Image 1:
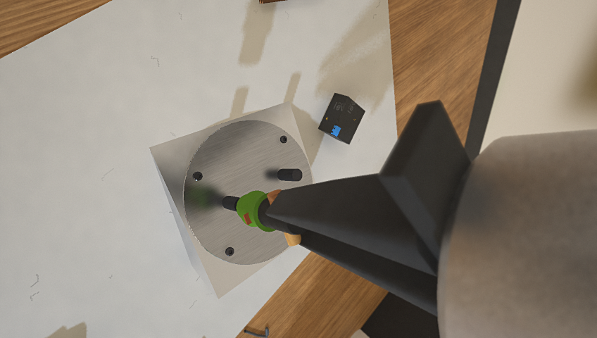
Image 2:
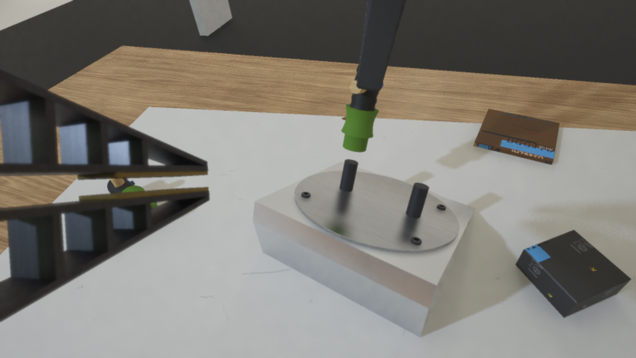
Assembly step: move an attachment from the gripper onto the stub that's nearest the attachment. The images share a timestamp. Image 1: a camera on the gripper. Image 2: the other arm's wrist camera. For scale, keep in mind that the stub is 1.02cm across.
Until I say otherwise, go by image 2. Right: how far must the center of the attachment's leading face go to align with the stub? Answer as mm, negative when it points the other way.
0
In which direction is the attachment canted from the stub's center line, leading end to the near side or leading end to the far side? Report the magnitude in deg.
0°
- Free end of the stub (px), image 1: (241, 205)
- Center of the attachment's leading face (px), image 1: (248, 206)
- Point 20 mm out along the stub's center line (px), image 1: (254, 208)
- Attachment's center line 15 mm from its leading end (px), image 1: (259, 209)
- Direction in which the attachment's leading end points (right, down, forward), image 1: [-0.60, 0.00, 0.80]
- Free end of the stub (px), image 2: (351, 161)
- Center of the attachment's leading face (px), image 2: (354, 148)
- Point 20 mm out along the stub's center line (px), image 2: (356, 135)
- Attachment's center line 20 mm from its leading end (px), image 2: (359, 121)
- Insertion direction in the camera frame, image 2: [-0.15, 0.91, 0.38]
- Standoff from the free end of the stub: 10 mm
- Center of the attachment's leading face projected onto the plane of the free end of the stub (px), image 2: (351, 161)
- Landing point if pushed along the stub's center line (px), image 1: (241, 205)
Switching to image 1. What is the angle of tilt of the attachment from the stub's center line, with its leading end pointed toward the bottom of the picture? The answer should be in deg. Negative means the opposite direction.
0
